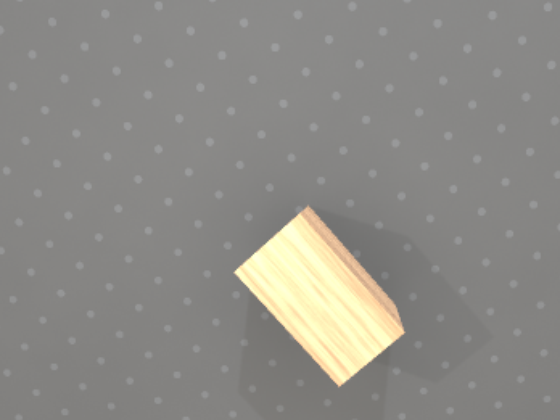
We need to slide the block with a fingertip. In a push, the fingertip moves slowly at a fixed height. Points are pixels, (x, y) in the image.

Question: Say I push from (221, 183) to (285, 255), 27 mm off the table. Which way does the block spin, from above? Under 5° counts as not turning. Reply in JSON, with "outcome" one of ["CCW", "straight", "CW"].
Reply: {"outcome": "straight"}
